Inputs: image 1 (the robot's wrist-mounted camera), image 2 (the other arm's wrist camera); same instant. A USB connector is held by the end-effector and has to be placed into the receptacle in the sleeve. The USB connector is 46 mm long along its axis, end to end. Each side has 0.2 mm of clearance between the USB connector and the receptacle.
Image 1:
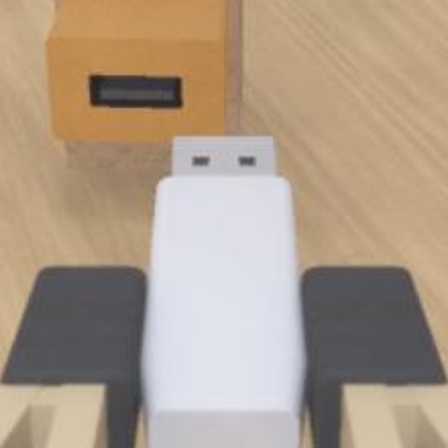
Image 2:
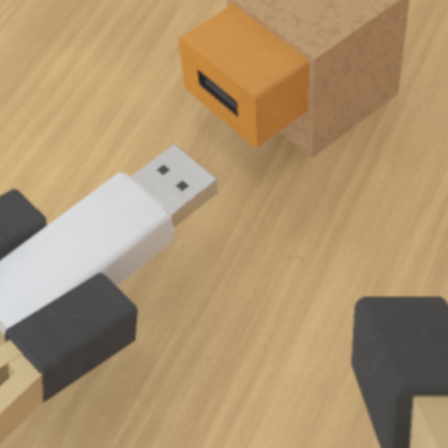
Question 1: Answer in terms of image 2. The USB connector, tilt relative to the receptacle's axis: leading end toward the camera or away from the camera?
away
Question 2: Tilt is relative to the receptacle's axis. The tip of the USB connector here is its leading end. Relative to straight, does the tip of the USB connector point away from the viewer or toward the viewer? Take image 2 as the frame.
away
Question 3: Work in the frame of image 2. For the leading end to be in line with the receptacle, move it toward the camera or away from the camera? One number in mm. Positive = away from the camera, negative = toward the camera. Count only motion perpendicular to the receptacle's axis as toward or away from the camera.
8
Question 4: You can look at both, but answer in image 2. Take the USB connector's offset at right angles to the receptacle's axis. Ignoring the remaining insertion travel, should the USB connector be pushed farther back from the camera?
Yes.
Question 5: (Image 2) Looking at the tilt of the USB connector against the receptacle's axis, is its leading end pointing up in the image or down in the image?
up
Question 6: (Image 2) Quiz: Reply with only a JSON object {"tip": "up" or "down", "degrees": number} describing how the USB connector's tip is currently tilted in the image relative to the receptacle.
{"tip": "up", "degrees": 2}
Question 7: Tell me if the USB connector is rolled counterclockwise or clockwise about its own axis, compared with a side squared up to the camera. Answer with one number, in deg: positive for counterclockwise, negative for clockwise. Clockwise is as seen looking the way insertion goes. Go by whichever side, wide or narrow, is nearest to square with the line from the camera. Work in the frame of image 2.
32
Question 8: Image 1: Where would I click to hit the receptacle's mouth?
[135, 91]
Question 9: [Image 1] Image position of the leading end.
[223, 151]
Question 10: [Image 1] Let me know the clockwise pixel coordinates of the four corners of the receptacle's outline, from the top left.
[88, 74], [182, 76], [182, 109], [90, 106]
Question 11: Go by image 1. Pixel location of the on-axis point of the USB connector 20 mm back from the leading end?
[223, 254]
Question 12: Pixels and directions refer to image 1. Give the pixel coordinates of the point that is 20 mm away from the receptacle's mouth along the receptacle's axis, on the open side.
[115, 175]
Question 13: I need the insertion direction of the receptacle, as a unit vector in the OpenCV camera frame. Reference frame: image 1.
[0.05, -0.46, 0.88]
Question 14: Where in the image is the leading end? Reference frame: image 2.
[196, 167]
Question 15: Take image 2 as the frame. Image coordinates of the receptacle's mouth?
[217, 92]
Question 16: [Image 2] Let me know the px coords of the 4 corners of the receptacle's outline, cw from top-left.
[196, 68], [237, 101], [238, 117], [198, 84]
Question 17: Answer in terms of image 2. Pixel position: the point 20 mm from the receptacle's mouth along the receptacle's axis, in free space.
[139, 145]
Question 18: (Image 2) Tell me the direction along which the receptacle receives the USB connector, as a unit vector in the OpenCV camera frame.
[0.78, -0.52, 0.35]
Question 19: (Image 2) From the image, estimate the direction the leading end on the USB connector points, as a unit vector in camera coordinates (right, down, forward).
[0.74, -0.55, 0.38]
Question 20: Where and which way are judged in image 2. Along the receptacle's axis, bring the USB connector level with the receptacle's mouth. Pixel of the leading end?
[258, 123]
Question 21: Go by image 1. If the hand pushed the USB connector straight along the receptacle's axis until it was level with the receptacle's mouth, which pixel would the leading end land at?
[229, 87]
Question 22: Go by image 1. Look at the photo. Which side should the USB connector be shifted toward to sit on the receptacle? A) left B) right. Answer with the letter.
A
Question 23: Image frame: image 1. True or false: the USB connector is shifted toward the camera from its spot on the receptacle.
True
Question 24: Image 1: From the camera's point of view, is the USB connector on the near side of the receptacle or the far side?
The near side.
